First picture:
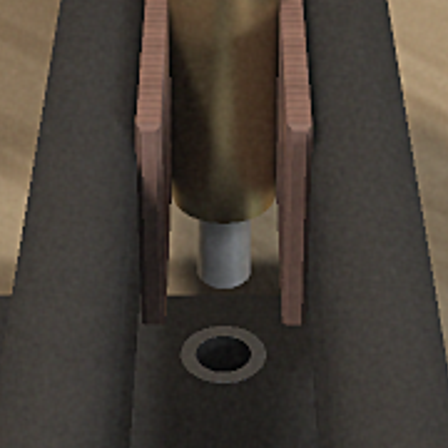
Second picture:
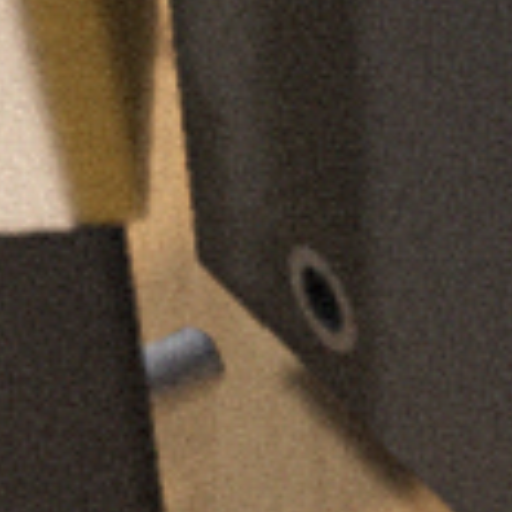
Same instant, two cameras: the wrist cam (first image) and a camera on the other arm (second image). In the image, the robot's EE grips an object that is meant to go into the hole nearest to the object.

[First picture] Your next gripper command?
It's lined up and straight, so slide it straight in.
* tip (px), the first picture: x=224, y=277
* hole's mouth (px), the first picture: x=223, y=354
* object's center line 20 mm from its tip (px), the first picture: x=224, y=118
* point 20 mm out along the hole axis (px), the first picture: x=222, y=204
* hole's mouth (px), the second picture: x=322, y=299
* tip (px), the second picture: x=211, y=353
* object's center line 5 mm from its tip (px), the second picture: x=156, y=380
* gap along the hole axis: 10.4 mm
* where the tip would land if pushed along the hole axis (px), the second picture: x=321, y=300
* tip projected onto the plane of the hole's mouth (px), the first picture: x=224, y=353
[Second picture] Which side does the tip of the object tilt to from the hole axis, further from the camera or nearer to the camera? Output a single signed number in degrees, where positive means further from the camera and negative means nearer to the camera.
0
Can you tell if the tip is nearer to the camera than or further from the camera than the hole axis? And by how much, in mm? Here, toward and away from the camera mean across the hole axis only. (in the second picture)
further, 0.1 mm
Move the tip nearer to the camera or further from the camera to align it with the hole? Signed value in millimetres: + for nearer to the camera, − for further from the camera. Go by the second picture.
0.1
